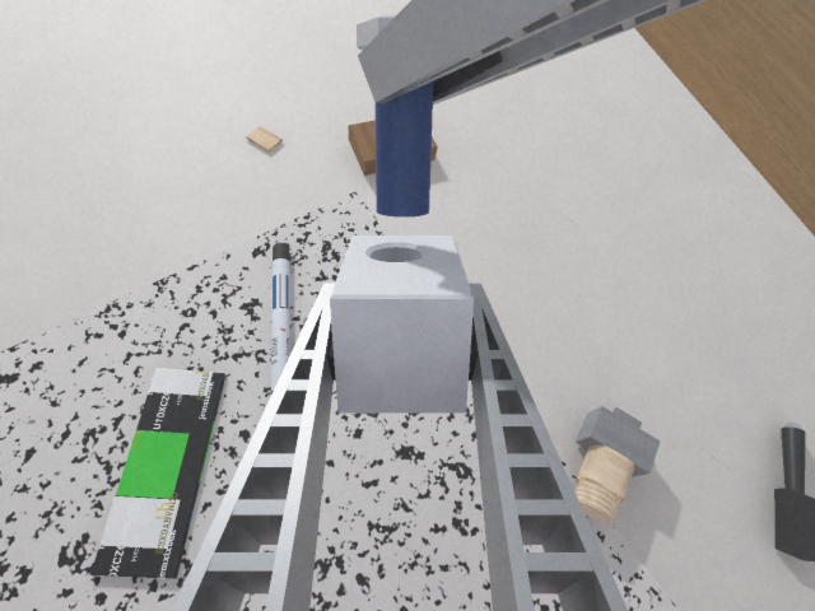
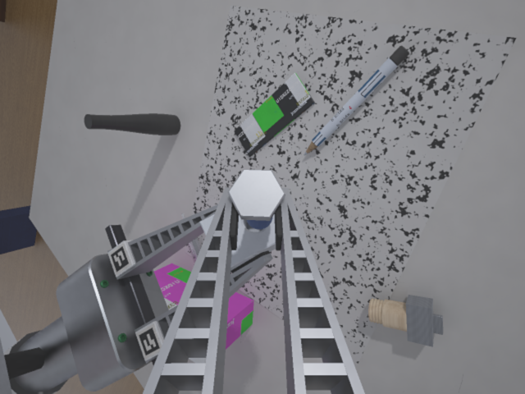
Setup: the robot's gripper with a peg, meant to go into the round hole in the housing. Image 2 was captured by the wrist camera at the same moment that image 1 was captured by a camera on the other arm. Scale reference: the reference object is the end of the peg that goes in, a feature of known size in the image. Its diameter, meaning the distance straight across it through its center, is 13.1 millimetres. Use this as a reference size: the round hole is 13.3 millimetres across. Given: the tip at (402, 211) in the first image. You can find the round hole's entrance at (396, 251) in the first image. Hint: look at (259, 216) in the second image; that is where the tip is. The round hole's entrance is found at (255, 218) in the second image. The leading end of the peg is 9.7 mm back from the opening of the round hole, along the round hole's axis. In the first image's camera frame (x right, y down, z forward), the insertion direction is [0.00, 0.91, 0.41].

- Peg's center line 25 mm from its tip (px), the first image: (403, 101)
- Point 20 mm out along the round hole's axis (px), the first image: (395, 170)
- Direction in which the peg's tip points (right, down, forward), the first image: [-0.01, 0.93, 0.38]
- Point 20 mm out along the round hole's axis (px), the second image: (252, 210)
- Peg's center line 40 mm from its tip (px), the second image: (256, 193)
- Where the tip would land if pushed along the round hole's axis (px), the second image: (260, 219)
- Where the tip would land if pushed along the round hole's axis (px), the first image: (402, 248)

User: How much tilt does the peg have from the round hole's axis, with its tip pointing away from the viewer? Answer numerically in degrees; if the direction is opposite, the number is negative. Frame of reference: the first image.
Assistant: -2

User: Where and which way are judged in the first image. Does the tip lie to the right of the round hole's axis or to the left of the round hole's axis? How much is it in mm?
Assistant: Right, 1.7 mm

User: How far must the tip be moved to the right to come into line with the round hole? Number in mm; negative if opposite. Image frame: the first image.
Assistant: -1.7

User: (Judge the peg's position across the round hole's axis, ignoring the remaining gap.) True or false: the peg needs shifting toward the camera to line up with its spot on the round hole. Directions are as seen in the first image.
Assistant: True

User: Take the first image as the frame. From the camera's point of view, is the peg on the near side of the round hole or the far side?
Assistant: The far side.

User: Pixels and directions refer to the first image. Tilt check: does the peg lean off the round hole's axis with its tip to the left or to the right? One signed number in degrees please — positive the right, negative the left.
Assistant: -1
